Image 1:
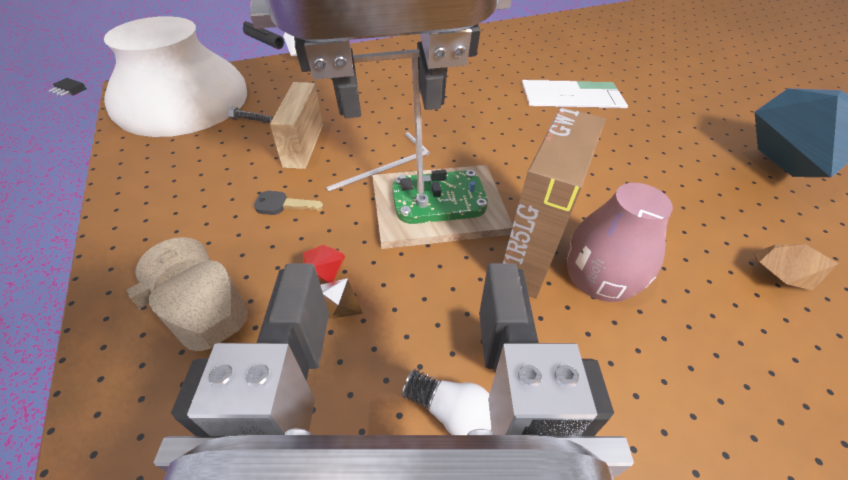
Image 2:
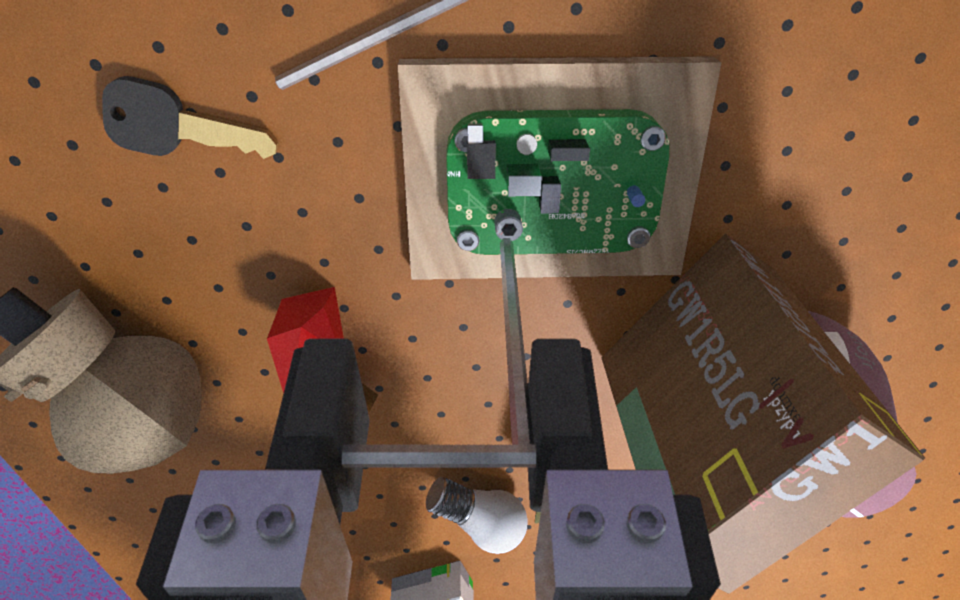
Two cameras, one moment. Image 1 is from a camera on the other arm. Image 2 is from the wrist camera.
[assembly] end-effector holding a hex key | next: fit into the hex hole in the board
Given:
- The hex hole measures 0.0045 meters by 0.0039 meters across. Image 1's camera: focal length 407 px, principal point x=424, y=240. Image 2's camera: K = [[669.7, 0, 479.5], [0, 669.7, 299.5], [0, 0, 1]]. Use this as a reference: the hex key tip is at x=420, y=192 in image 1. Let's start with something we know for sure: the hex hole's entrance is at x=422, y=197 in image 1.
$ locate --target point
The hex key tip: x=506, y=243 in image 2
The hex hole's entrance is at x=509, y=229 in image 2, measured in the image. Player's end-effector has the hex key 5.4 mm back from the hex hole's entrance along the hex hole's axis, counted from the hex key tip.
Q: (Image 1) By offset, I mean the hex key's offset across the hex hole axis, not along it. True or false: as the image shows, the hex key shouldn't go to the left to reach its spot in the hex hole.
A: True

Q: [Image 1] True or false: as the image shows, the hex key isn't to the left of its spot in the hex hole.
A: False

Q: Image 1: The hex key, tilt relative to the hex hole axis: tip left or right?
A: Right

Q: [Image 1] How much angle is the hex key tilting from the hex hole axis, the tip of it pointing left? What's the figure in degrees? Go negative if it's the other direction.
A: -3

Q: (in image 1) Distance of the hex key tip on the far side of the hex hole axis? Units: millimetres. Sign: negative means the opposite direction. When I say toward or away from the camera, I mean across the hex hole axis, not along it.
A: -1
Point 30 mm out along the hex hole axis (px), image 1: x=423, y=158
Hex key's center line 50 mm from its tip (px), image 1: x=417, y=117
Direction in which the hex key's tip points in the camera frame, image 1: [0.03, 0.71, 0.70]
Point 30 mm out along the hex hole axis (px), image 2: x=518, y=287
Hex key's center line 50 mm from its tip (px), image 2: x=514, y=344
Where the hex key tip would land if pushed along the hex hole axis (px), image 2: x=505, y=233
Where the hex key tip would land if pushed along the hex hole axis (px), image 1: x=420, y=198

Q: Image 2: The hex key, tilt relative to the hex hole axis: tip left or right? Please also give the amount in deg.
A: Right, 1 deg

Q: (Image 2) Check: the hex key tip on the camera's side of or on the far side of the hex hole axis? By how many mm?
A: Far side, 1 mm

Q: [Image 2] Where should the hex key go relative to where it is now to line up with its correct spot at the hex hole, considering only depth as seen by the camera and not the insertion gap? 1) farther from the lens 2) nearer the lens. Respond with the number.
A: 2
